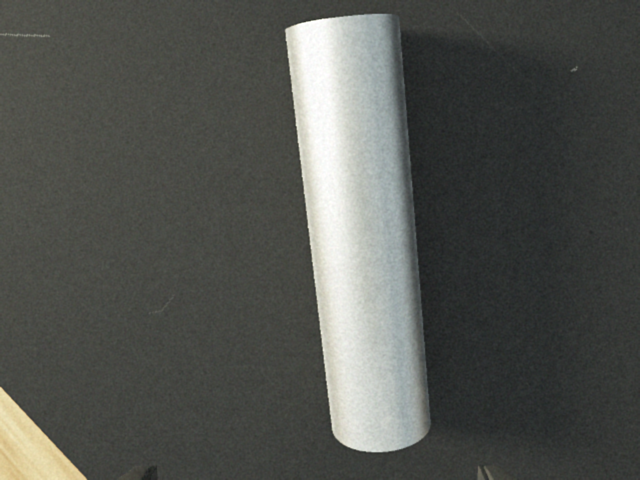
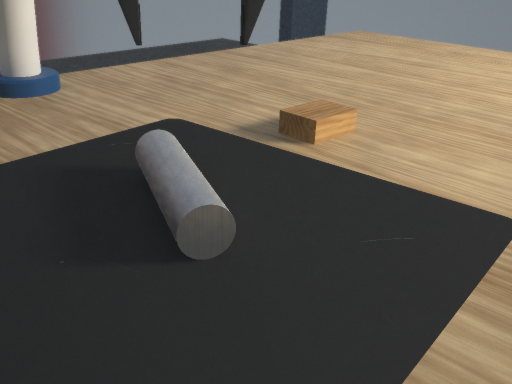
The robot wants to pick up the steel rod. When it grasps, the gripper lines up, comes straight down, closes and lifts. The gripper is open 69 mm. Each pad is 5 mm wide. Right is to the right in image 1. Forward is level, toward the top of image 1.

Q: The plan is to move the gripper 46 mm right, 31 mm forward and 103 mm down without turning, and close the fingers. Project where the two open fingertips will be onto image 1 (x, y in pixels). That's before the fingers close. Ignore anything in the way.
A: [349, 233] and [536, 233]

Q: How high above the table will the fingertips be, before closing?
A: 7 mm

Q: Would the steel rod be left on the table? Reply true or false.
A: true
